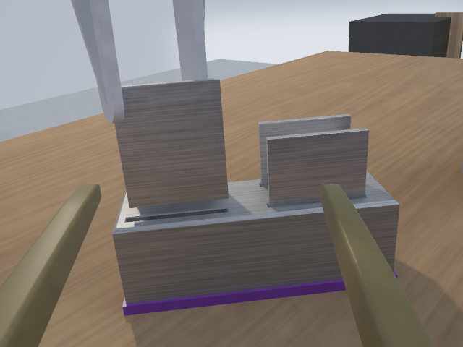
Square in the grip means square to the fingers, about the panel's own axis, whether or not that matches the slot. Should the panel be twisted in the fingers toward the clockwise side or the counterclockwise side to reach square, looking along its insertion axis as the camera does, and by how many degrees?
the counterclockwise side, 26.7 degrees
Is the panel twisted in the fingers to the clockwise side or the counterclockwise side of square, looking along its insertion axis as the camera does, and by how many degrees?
the clockwise side, 26.7 degrees
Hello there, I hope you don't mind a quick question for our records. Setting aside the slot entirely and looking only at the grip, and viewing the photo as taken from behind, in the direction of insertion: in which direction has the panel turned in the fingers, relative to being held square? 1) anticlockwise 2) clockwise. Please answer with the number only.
2
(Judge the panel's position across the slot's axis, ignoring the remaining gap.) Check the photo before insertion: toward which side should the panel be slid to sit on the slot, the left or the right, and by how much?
The left, 2.0 mm
